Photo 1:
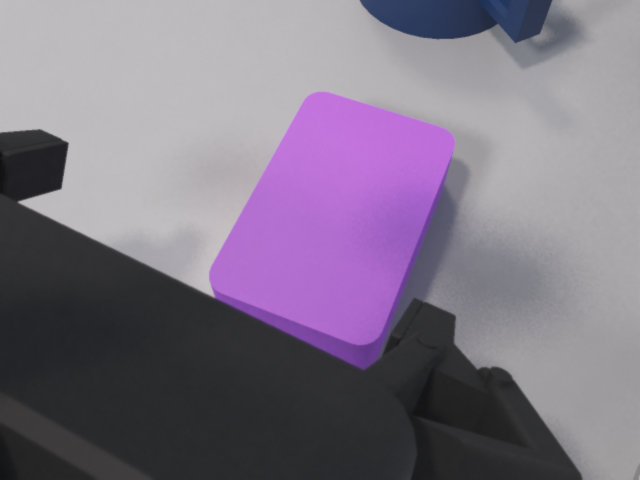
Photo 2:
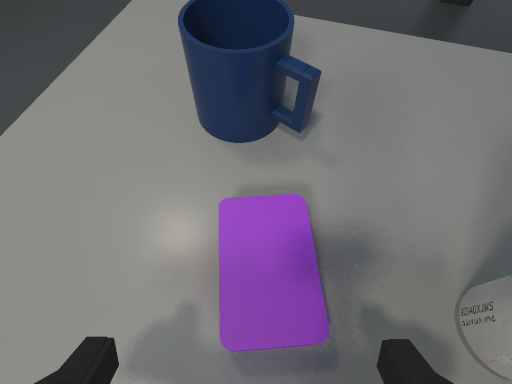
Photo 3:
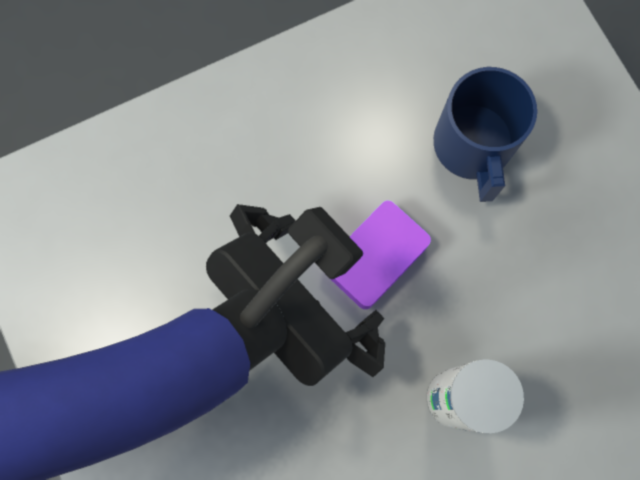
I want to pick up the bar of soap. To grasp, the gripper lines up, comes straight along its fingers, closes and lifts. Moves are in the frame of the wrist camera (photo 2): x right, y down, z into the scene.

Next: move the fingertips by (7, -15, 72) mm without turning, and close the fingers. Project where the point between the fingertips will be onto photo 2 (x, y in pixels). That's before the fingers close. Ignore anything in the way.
(263, 264)

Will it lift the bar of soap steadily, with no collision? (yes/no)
yes
